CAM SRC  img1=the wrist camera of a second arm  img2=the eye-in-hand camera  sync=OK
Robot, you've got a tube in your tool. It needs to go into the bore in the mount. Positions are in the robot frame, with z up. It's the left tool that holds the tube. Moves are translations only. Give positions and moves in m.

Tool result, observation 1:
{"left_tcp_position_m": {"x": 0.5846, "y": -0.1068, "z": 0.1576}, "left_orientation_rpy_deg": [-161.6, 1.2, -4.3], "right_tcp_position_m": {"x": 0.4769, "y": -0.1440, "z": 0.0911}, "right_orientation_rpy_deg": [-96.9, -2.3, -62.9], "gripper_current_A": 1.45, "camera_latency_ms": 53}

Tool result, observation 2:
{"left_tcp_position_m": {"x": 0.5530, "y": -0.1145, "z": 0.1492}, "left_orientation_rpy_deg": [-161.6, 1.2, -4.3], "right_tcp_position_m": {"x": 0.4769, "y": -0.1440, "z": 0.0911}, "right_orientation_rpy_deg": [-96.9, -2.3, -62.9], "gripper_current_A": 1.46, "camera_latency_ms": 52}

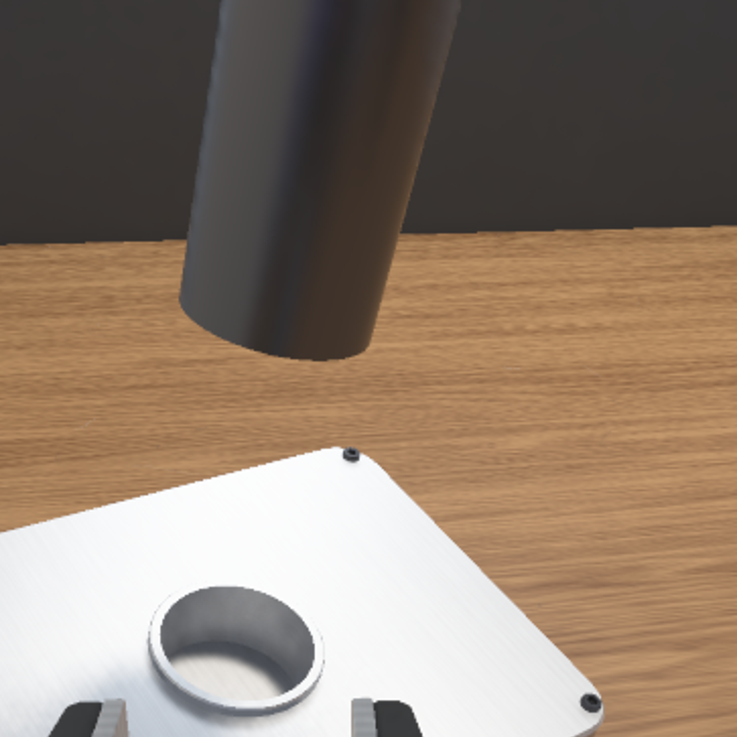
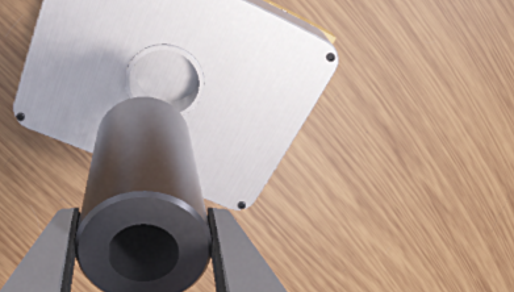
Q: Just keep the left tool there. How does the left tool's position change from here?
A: {"x": 0.0000, "y": 0.0000, "z": 0.0000}
